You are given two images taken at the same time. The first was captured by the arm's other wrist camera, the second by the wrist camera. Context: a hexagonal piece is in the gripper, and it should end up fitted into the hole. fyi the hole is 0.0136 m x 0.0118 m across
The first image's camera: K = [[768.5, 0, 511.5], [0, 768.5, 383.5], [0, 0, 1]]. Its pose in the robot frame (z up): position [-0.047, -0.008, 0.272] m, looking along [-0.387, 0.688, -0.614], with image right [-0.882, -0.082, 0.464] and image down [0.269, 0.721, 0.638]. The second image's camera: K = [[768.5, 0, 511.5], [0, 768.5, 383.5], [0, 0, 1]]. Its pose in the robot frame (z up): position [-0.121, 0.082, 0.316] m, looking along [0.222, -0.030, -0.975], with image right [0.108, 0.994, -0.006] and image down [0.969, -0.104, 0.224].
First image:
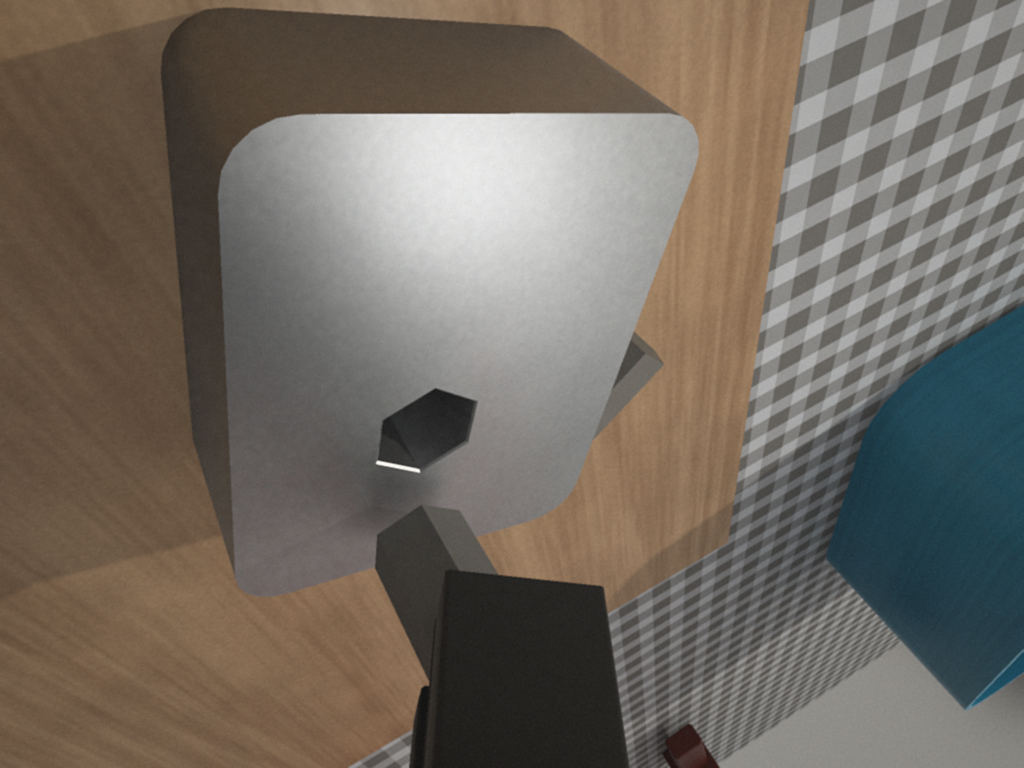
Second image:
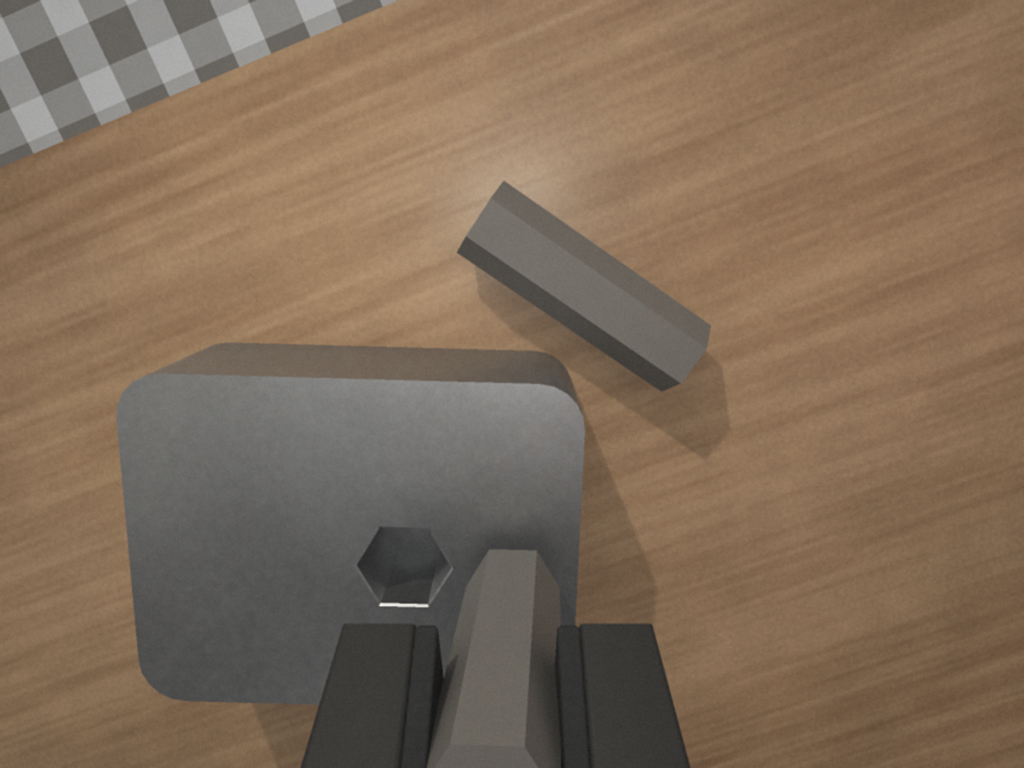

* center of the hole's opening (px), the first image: (427, 432)
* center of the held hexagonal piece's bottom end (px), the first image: (417, 538)
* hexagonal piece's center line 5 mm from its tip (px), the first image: (433, 568)
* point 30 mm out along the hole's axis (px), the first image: (551, 643)
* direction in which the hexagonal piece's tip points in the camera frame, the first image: [-0.47, -0.60, 0.65]
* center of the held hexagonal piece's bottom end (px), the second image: (513, 587)
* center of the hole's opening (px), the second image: (403, 567)
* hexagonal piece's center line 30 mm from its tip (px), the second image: (496, 730)
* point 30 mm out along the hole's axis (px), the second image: (362, 697)
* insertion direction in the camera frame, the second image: [0.01, -0.22, 0.97]
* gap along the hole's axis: 3.7 mm
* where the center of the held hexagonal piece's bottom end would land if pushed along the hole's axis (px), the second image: (513, 575)
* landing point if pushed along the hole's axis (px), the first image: (406, 517)
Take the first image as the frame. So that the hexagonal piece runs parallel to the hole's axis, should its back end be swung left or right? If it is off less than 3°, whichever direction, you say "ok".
ok
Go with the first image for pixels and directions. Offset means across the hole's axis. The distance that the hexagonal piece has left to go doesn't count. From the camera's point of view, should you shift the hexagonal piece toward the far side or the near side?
The near side
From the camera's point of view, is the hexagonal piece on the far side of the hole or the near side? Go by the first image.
The far side
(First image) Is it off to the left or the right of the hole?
left
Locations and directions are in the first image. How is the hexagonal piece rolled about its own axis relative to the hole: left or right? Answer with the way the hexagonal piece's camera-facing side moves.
left
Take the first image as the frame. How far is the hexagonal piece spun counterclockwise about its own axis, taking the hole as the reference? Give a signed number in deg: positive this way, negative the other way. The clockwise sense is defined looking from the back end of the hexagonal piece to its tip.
2
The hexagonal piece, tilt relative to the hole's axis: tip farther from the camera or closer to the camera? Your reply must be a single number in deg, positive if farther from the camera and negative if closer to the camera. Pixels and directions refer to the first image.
3
